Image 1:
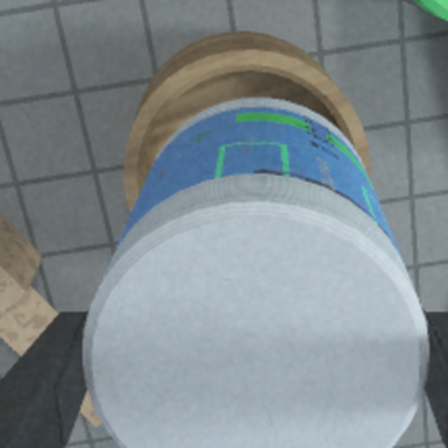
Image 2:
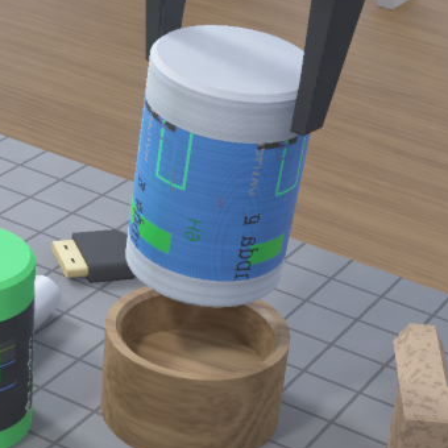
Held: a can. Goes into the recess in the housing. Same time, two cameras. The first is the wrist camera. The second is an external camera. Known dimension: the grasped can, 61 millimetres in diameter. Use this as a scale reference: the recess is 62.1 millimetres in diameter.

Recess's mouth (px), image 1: (248, 178)
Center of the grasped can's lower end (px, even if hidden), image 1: (257, 210)
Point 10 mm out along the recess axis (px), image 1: (249, 188)
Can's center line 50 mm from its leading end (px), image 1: (256, 286)
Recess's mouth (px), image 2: (198, 327)
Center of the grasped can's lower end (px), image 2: (203, 265)
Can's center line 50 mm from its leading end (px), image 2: (222, 151)
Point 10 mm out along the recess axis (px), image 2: (200, 306)
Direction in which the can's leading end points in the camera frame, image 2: [-0.14, 0.80, 0.58]
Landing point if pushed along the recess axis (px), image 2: (197, 325)
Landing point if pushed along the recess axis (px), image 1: (252, 180)
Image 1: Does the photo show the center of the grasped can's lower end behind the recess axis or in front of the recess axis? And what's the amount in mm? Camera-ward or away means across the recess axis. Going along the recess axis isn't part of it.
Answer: Behind, 1.0 mm
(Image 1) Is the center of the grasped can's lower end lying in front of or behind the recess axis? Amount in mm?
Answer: Behind, 1.0 mm
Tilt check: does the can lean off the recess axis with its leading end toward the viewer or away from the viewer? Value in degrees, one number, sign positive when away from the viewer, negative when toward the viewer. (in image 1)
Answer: 1
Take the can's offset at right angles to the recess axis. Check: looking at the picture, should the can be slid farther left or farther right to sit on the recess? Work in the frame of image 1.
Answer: Farther left
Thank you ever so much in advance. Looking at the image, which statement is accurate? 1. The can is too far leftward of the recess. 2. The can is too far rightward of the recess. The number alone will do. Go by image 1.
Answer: 2
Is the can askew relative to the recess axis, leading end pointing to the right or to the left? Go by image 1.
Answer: Right
